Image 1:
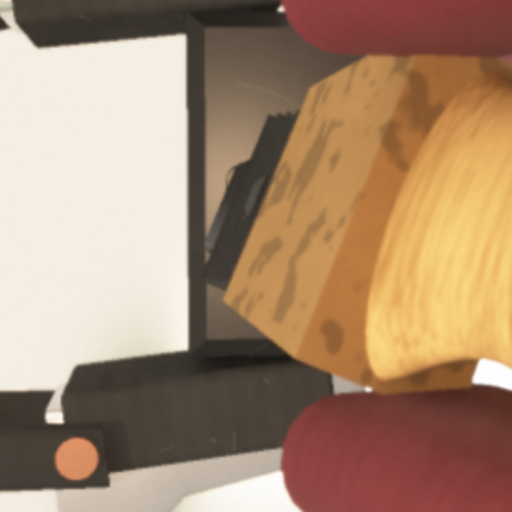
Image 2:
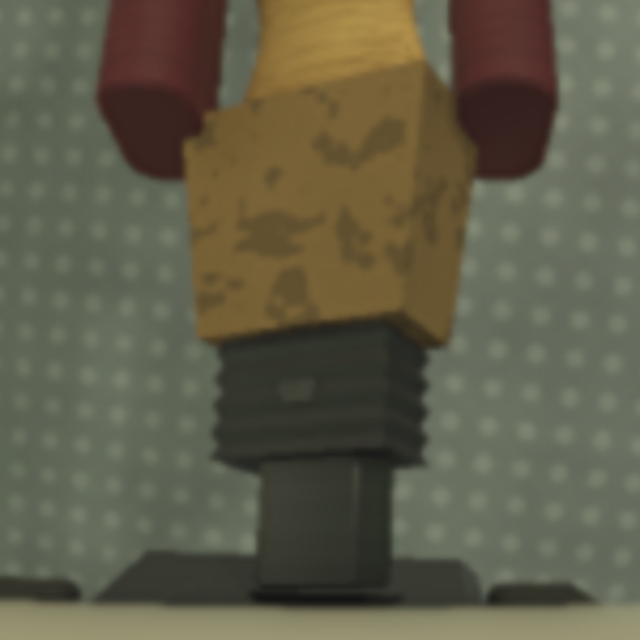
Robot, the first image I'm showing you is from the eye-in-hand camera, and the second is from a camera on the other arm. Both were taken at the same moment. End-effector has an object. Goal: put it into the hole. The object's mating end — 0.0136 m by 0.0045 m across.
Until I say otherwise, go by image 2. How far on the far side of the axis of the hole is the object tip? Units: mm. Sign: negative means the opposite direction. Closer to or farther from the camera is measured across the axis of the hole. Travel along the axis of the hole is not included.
-1.7
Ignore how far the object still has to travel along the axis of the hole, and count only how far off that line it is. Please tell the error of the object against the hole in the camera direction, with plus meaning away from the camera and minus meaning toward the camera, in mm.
-1.7 mm
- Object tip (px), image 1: (236,211)
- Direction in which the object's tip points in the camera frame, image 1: [-0.41, -0.01, 0.91]
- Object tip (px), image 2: (313,586)
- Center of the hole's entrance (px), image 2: (324,600)
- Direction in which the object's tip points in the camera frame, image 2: [-0.05, 0.97, -0.25]
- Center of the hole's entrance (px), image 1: (252,219)
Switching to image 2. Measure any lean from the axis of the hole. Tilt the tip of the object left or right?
Right
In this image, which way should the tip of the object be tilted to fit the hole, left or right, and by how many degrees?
Right, 2 degrees
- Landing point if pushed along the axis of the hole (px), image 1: (236,211)
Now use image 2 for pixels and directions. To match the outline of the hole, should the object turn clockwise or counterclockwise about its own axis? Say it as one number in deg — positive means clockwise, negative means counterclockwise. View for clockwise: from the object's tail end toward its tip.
-24
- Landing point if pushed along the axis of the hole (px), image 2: (313,605)
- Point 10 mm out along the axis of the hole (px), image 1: (254,221)
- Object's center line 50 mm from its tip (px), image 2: (331,99)
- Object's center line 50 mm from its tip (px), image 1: (461,225)
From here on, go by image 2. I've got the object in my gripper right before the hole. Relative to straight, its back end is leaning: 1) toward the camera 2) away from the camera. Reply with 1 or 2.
2
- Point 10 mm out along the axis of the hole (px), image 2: (325,494)
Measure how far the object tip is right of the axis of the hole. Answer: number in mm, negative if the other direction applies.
-1.0
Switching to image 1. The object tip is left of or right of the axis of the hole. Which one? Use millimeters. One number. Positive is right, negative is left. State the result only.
-1.8
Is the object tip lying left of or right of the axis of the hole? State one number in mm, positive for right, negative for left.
-1.8
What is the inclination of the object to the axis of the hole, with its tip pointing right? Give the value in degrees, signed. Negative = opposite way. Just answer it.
-19
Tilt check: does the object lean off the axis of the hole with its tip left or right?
Left
